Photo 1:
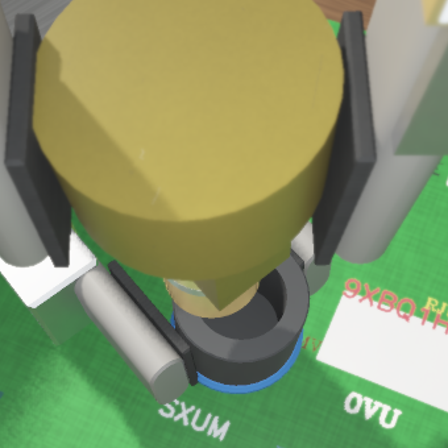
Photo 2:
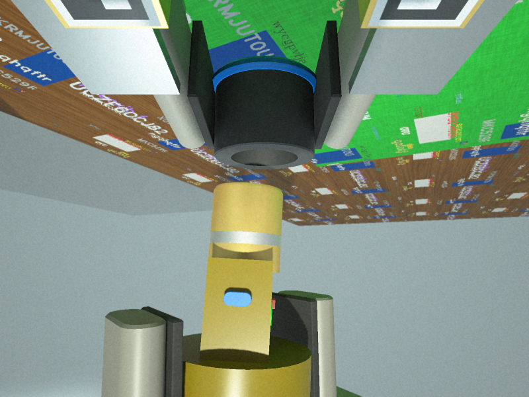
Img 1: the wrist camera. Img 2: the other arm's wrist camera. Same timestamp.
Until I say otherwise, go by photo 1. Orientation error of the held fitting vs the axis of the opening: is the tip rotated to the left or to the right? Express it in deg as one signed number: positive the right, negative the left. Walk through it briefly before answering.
Tip at (212, 274)
50 mm back along its center line: (191, 130)
If it were straight, that would be at (216, 128)
The difference has a component of 25.0 px to the left
At about 7.31 px/mm, that's 25.0 / 7.31 = 3.4 mm
Its back end leans asin(3.4 / 50) = 4° that way, so its tip points to the right
=> 4
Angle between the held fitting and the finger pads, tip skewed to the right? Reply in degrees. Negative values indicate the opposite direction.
5
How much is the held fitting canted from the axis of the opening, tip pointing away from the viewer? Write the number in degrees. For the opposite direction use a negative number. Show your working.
If it were straight, the held fitting would be seen about 23° from end-on
It's seen about 23° from end-on
Its back end leans 23 - 23 = 0°
=> 0
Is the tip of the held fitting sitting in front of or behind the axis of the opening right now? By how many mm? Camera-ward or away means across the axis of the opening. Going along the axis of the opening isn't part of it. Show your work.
Photo 1: tip at (212, 274), opening at (240, 295)
Photo 2: tip at (248, 189), opening at (264, 158)
Let g be the gap along the axis, d the offset away from photo 1's camera, and s the offset to the right in photo 1
s ≈ -6.3 mm
In photo 1 it looks 3.7 mm out along the axis: 0.37 g + 0.93 d + 0.05 s = 3.7
In photo 2 it looks 9.0 mm out along the axis: 0.97 g - 0.18 d + 0.17 s = 9.0
Solving: g = 10.4 mm, d = 0.2 mm
=> 0.2 mm behind
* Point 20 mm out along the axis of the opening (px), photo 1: (245, 257)
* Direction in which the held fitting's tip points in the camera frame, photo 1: [0.08, 0.28, 0.96]
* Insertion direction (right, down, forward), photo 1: [0.01, 0.28, 0.96]
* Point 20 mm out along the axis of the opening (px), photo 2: (264, 223)
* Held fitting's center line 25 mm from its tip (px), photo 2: (243, 278)
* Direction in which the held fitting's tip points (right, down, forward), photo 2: [0.06, -0.98, 0.18]
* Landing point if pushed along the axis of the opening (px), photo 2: (249, 154)
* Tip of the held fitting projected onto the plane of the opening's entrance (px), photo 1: (212, 292)
